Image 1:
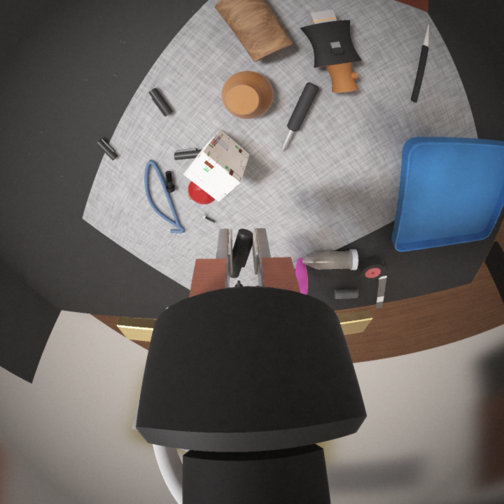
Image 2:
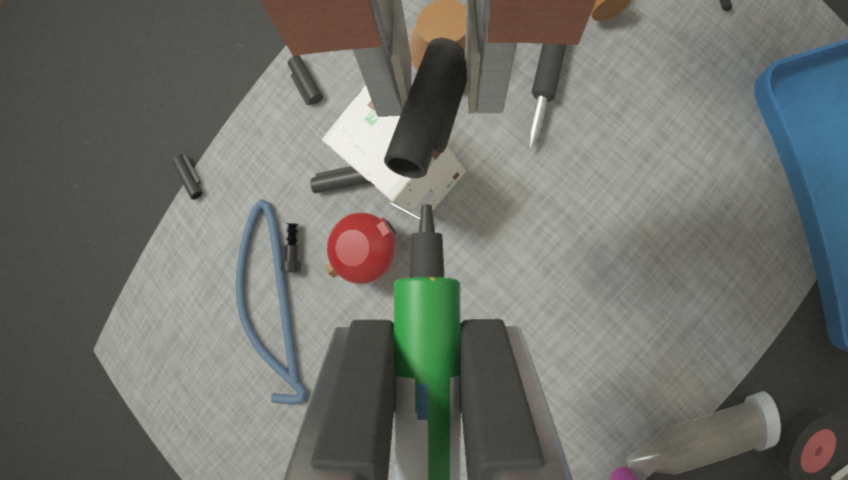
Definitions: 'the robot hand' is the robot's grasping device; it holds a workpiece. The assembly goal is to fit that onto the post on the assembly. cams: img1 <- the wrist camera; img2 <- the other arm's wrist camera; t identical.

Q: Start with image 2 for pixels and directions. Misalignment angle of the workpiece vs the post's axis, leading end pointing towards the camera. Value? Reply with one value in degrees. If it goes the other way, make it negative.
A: 8

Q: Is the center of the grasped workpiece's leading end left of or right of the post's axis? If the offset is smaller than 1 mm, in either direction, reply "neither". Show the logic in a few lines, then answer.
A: Leading end at (404, 167), post at (426, 205)
Gap along the axis ≈ 8.5 mm
Pushed straight on, it lands at (404, 205)
Its miss has a component of 22.1 px left
Scale that way ≈ 4.74 px/mm
Offset = 22.1 / 4.74 = 4.7 mm
So: Left
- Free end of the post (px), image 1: (238, 281)
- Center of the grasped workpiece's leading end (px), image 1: (232, 274)
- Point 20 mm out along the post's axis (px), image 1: (238, 262)
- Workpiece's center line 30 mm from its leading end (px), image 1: (243, 239)
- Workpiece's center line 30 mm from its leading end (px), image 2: (440, 66)
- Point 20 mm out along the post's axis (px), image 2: (425, 119)
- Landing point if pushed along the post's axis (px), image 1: (232, 281)

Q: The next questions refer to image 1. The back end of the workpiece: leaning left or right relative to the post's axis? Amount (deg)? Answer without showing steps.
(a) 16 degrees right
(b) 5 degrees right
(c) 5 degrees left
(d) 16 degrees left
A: a

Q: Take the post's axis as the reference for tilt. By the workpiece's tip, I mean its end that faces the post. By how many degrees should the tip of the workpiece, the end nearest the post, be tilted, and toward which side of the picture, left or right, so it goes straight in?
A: 16° to the right
